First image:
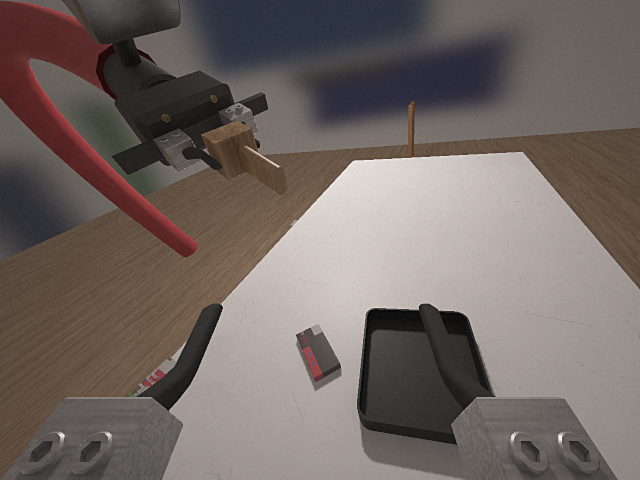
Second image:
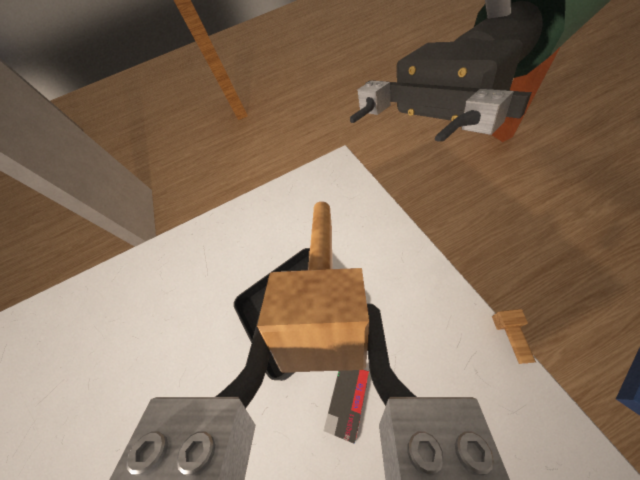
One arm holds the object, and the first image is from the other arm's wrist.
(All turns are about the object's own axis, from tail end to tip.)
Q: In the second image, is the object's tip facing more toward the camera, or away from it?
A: Away

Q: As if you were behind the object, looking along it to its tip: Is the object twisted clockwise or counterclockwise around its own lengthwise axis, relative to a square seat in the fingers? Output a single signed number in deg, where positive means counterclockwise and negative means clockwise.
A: 3.7

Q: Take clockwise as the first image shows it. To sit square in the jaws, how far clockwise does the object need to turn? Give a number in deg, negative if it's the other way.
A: -3.7
